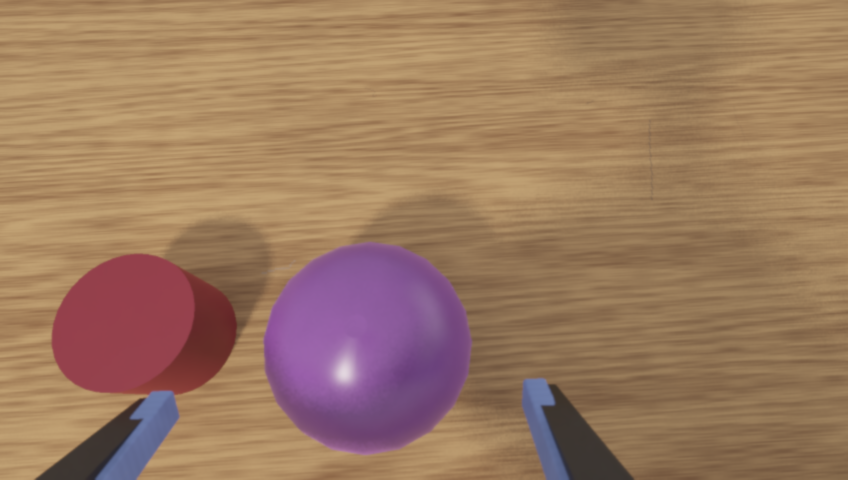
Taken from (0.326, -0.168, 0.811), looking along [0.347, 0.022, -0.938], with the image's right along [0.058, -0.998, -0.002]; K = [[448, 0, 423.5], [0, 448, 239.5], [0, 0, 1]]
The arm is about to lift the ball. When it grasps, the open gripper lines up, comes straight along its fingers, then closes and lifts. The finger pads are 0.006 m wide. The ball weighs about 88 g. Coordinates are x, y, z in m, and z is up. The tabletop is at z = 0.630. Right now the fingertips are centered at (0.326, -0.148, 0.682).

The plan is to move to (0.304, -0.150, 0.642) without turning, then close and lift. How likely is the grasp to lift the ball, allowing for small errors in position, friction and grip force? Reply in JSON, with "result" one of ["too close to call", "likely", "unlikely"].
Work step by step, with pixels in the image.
Open fingertips: (227, 477) and (506, 467)
Their height above the table: 0.012 m
Way in: clear.
Between the pads: nothing. They close 0.010 m to the side of it.
Answer: {"result": "unlikely"}
